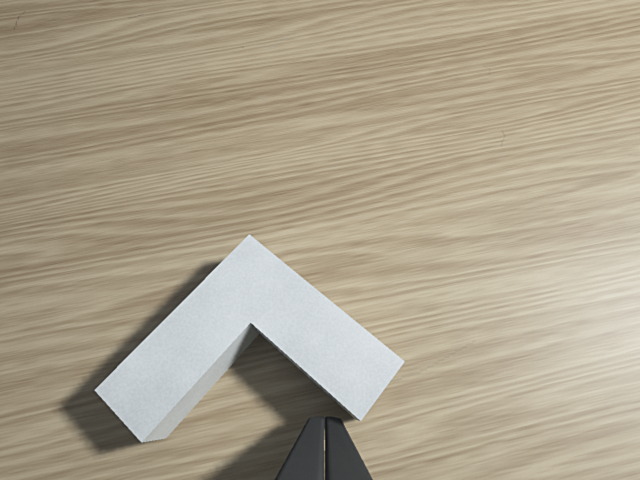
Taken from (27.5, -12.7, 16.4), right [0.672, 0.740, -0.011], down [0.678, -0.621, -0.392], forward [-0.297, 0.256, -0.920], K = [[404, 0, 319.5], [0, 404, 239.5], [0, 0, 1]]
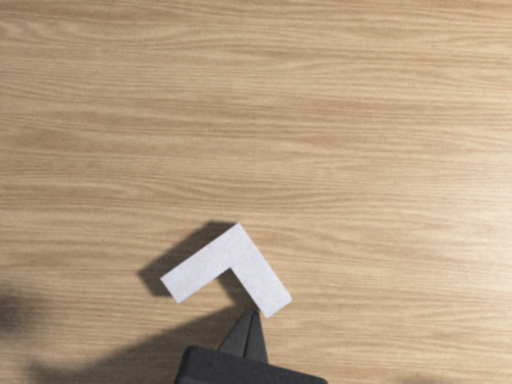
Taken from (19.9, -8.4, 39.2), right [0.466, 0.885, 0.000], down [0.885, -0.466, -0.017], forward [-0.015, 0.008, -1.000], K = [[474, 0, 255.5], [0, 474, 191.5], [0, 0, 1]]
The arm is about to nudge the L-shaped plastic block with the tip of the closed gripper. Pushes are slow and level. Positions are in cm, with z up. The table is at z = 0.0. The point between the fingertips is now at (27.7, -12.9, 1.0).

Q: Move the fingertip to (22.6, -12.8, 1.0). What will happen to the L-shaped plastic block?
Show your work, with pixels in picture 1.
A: The push goes from (324, 423) to (236, 312).
In picture 1, it goes mostly up.
The center of mass is at (255, 338).
The push's line passes through the center of mass.
Pushing up, through the center of mass, slides it with almost no turn.
Answer: It slides along with almost no turn.
